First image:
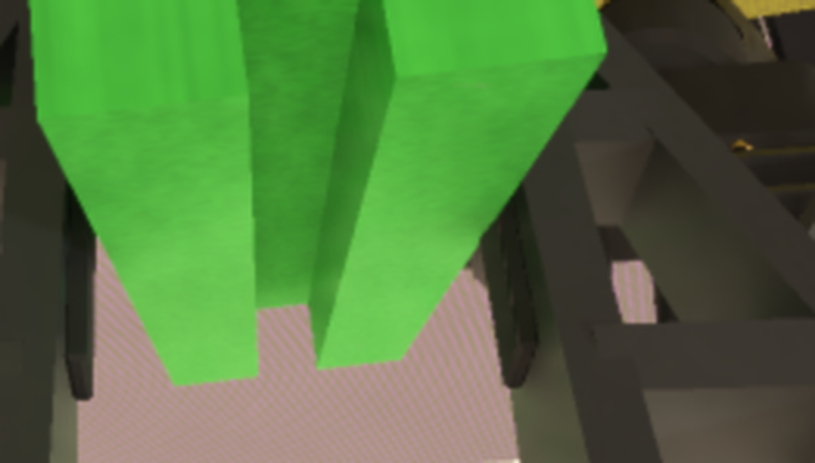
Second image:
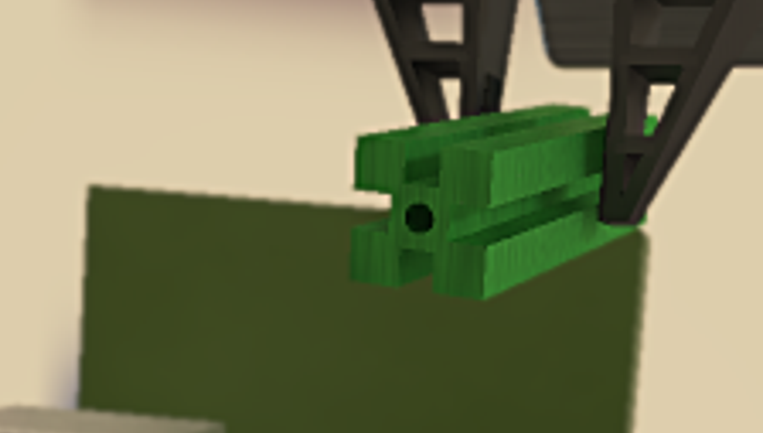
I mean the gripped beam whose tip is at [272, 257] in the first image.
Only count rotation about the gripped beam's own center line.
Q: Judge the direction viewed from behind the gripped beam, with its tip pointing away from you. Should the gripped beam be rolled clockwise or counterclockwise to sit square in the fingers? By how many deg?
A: Clockwise, 5°

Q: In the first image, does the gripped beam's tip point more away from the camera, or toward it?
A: Away

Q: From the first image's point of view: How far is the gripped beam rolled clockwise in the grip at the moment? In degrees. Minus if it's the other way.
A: -5

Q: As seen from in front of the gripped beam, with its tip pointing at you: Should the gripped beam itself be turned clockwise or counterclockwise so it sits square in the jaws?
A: Counterclockwise

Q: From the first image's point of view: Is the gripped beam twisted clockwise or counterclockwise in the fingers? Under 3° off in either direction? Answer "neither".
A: Counterclockwise
